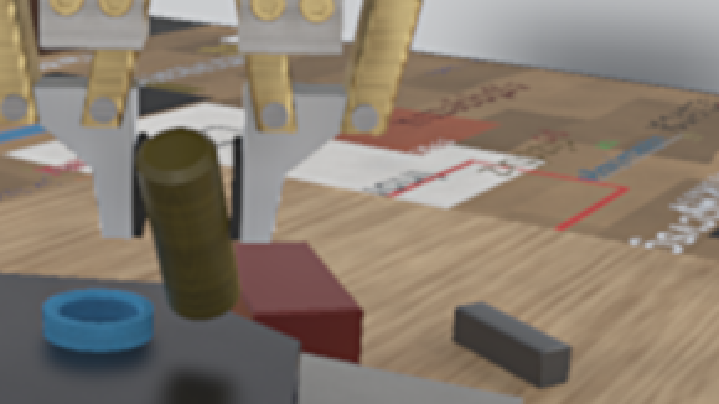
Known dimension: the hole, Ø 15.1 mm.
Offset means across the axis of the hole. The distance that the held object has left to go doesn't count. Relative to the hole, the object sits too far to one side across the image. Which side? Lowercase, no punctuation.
right

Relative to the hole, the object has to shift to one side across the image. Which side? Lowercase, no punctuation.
left

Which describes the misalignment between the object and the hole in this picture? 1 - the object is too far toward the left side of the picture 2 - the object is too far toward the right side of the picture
2

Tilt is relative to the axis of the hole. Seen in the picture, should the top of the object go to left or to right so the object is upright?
right

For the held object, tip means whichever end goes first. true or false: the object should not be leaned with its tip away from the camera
true
